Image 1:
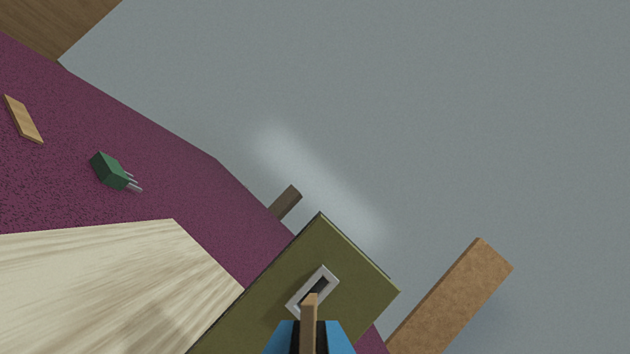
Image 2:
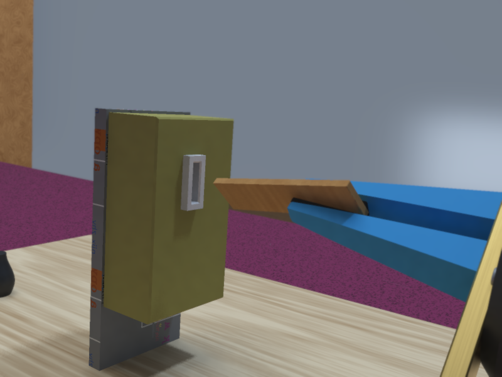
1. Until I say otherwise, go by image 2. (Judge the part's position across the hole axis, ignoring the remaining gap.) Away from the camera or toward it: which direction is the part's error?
Away from the camera.
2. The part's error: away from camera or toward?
Away from the camera.
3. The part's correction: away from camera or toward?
Toward the camera.
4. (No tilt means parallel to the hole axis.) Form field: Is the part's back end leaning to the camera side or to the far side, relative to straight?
The back end leans 9° to the camera side.
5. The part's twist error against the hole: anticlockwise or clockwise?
The twist error is anticlockwise.
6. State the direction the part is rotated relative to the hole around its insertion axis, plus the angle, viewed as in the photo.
counterclockwise, 43°
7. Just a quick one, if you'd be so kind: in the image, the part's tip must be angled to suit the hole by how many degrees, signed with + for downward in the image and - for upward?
-6°
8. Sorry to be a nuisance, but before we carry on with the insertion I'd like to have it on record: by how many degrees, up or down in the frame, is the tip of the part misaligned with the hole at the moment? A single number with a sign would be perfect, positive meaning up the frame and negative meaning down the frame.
-6°
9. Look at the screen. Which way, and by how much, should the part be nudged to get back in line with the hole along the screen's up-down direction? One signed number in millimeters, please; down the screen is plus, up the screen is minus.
-2 mm
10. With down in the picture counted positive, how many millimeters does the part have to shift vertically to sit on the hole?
-2 mm
